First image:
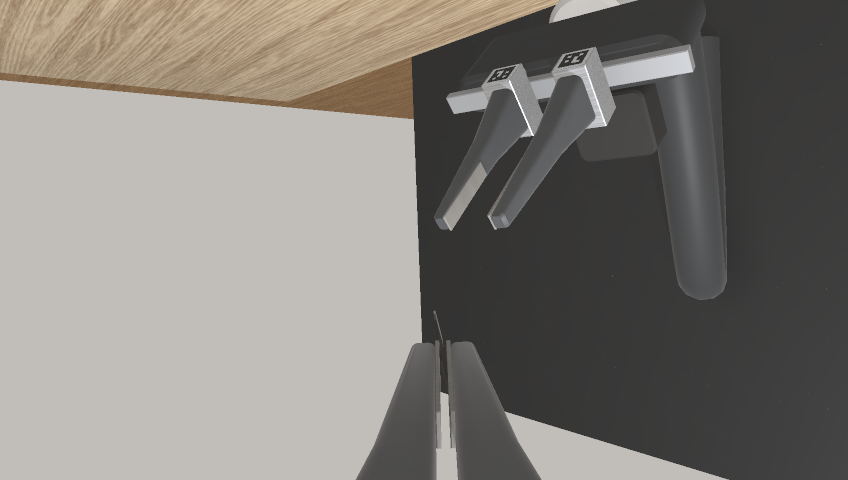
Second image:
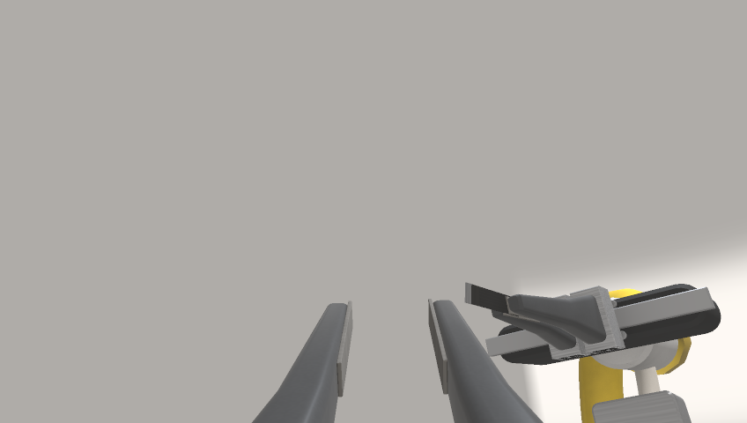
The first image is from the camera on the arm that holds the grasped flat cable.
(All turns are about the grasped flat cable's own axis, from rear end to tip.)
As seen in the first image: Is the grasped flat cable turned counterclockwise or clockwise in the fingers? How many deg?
counterclockwise, 12°
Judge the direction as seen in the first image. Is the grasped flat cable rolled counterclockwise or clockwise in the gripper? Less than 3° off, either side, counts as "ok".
counterclockwise
